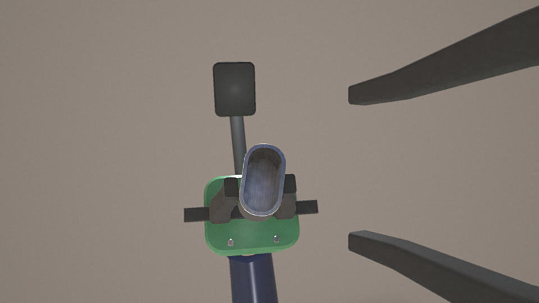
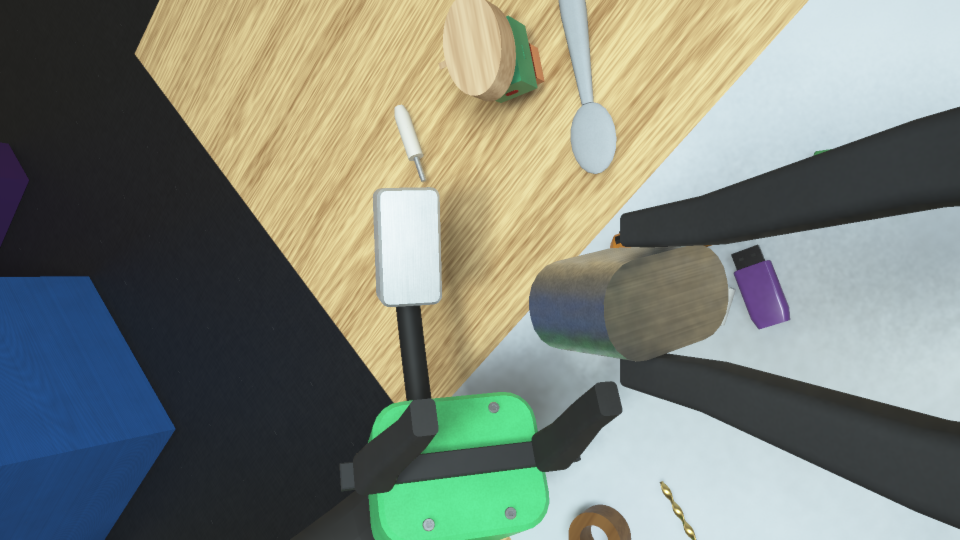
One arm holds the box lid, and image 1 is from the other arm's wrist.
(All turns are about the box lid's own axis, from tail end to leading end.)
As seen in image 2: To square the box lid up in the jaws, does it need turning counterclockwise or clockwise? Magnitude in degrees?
11.5° clockwise

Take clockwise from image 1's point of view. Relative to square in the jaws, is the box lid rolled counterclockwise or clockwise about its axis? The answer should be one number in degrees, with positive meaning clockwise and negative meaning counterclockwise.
+11.5

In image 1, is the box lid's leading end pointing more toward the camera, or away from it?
toward
